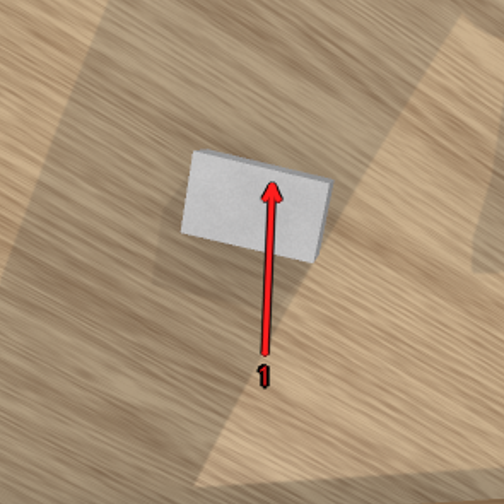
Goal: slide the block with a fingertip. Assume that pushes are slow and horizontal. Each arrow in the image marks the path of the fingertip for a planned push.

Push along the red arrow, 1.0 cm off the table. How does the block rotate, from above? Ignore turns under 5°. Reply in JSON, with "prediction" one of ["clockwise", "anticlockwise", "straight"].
{"prediction": "anticlockwise"}

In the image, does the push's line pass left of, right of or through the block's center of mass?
Right of it
